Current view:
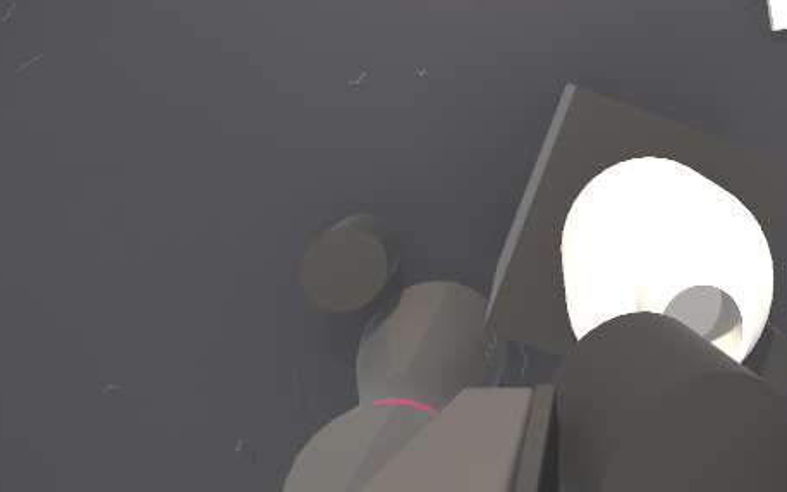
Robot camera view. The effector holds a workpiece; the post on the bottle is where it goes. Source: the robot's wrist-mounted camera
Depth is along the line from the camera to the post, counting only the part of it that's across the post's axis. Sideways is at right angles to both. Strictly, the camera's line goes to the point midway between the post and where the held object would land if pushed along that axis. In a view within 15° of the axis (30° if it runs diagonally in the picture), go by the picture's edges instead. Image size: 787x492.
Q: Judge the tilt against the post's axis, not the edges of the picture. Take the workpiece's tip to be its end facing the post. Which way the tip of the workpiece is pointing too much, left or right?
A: It points too much to the left.
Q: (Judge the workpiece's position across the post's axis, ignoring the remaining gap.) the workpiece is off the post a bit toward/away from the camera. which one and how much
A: toward, 5.4 mm
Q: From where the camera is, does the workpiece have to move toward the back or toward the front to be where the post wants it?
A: back
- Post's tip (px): [701, 330]
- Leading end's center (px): [632, 408]
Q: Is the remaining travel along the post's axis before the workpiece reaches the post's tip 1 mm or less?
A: No
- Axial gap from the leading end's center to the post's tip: 25.2 mm
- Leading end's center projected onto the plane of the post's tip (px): [612, 334]
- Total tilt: 13 deg
